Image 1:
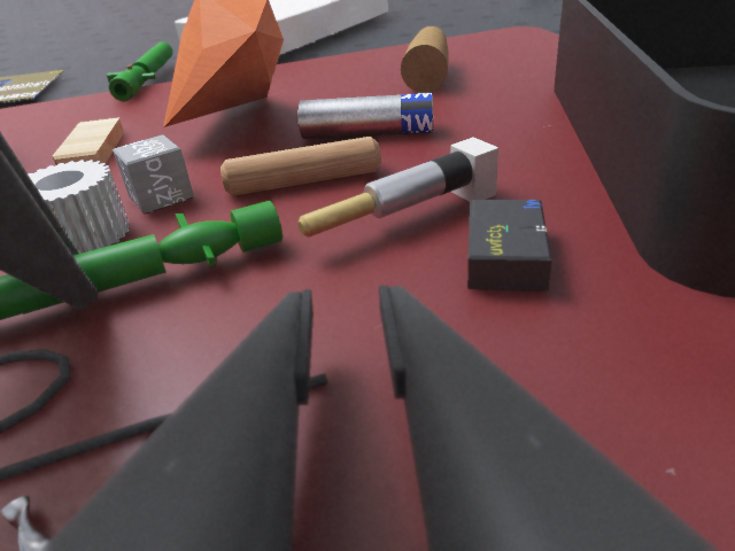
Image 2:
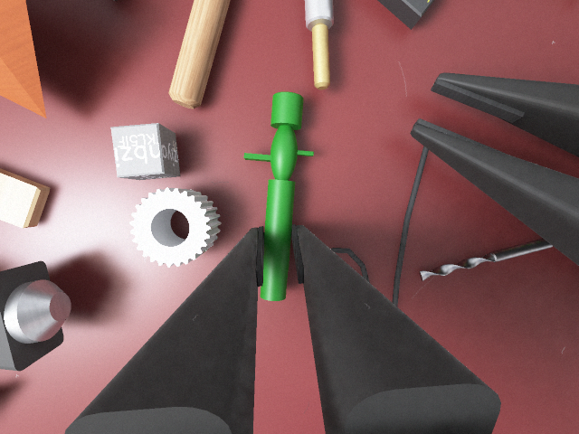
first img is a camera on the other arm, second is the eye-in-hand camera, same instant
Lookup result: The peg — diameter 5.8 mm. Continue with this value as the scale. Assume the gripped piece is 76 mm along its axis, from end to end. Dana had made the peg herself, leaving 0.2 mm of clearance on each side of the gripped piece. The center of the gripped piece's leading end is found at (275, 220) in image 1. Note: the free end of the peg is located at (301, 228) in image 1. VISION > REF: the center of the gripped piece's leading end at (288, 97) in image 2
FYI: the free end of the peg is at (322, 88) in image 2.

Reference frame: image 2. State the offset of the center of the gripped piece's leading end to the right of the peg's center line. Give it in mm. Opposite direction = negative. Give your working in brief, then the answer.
Leading end at (288, 97), peg at (322, 88)
Gap along the axis ≈ 1.8 mm
Pushed straight on, it lands at (288, 92)
Its miss has a component of 34.6 px to the left
Scale that way ≈ 2.73 px/mm
Offset = 34.6 / 2.73 = 12.7 mm
=> -12.7
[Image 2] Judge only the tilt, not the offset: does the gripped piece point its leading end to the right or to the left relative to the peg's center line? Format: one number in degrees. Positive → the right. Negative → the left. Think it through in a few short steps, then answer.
Leading end at (288, 97)
50 mm back along its center line: (278, 230)
If it were straight, that would be at (295, 230)
The difference has a component of 16.8 px to the left
At about 2.6 px/mm, that's 16.8 / 2.6 = 6.5 mm
Its back end leans asin(6.5 / 50) = 7° that way, so its leading end points to the right
=> 7
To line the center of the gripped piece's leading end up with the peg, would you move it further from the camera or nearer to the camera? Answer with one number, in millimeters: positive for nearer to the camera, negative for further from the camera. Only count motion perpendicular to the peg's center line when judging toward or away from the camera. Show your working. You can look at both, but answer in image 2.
Image 2: leading end at (288, 97), peg at (322, 88)
Image 1: leading end at (275, 220), peg at (301, 228)
Let g be the gap along the axis, d the offset away from image 2's camera, and s the offset to the right in image 2
s ≈ -12.7 mm
In image 2 it looks 1.9 mm out along the axis: 0.95 g + 0.32 d + 0.02 s = 1.9
In image 1 it looks -4.2 mm across the axis (down is positive): 0.9 d + 0.43 s = -4.2
Solving: g = 1.8 mm, d = 1.4 mm
=> 1.4
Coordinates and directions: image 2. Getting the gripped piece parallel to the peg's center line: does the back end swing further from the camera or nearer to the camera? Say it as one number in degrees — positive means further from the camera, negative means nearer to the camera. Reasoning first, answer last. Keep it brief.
If it were straight, the gripped piece would be seen about 72° from end-on
It's seen about 72° from end-on
Its back end leans 72 - 72 = 0°
=> 0
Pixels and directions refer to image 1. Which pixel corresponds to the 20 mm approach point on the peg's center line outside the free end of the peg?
(228, 255)
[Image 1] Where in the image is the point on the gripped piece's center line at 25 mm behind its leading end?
(184, 246)
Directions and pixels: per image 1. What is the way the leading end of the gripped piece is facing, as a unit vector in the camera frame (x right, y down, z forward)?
[0.90, -0.30, 0.31]
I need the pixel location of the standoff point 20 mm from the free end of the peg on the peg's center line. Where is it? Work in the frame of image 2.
(324, 143)
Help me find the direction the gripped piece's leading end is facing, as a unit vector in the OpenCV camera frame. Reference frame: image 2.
[0.08, -0.99, -0.06]
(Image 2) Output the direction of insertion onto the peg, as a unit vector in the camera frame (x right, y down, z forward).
[-0.05, -1.00, -0.08]
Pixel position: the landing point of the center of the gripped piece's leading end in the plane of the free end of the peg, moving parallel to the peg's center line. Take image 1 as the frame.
(281, 218)
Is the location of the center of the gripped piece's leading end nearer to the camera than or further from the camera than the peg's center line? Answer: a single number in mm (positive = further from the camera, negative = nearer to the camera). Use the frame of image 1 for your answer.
12.1
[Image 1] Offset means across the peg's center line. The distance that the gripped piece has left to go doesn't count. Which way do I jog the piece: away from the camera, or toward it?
toward
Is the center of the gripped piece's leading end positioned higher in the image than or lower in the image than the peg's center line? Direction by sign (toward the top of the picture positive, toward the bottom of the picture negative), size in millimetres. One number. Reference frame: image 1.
4.0
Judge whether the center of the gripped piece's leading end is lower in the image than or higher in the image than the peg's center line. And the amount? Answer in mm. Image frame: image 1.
4.0 mm higher
